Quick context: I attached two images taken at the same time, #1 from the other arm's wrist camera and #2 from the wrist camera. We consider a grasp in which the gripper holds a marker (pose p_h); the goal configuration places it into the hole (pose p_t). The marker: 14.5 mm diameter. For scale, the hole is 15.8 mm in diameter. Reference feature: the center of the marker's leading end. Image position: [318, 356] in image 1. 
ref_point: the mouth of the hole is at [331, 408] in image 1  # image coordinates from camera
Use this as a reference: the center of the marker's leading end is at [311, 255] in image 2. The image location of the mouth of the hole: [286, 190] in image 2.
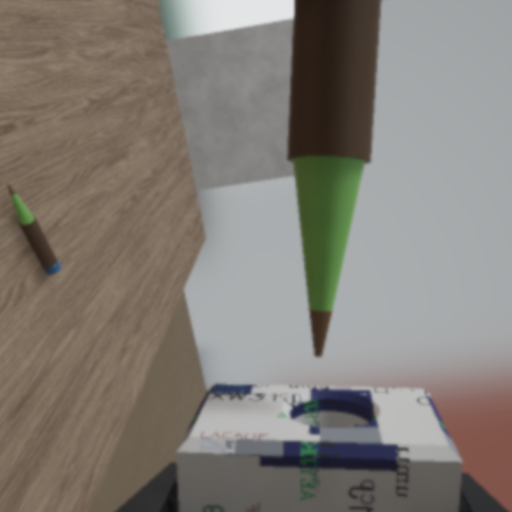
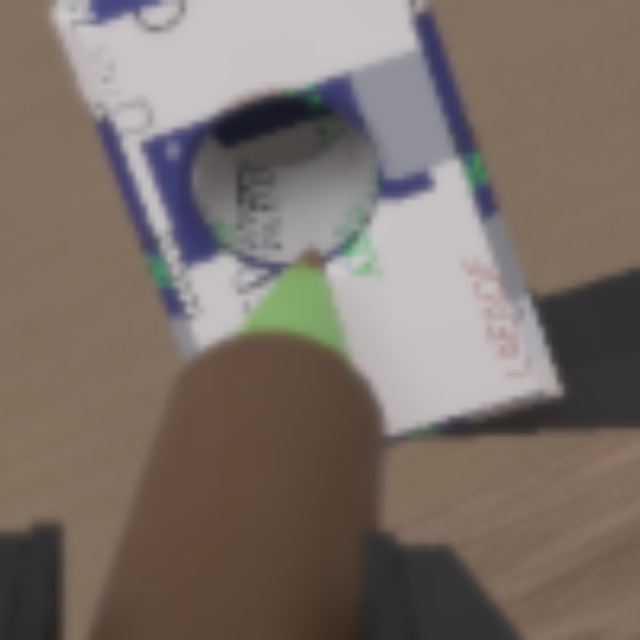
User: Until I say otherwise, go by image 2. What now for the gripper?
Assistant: Swing the marker's tail end 6 deg to the right, pivoting on its leading end. Move the marker 1.5 mm to the left and 2.3 mm nearer to the camera. Then guide it straight in.
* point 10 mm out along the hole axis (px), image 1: [332, 357]
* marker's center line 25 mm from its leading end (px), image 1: [325, 216]
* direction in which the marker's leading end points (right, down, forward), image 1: [-0.04, 0.99, 0.15]
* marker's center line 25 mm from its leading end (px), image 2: [286, 377]
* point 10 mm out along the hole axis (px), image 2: [289, 229]
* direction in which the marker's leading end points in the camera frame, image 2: [0.21, -0.25, 0.94]
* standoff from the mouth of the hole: 10.4 mm
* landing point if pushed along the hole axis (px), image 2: [306, 213]
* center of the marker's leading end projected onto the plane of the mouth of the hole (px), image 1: [317, 409]
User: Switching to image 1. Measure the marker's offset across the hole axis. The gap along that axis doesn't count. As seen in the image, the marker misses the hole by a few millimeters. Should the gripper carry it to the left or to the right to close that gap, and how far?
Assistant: To the right, 2.5 mm
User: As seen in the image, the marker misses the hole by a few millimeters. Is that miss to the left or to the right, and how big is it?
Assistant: To the left, 2.5 mm
